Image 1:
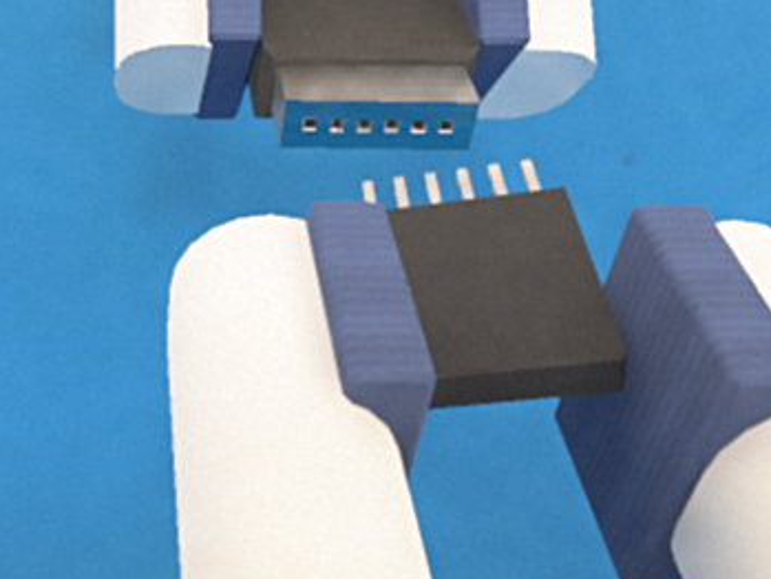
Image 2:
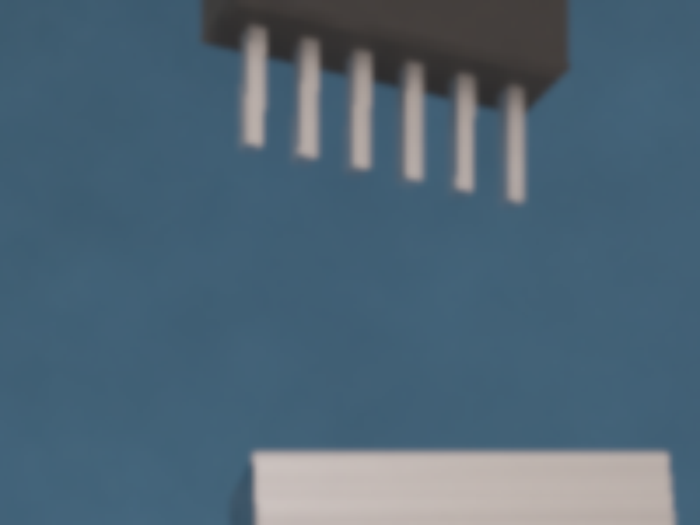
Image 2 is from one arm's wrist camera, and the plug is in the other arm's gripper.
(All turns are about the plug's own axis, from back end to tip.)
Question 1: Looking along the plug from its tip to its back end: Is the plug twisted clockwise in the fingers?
Yes

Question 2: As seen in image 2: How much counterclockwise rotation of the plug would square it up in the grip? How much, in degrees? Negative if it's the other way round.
13
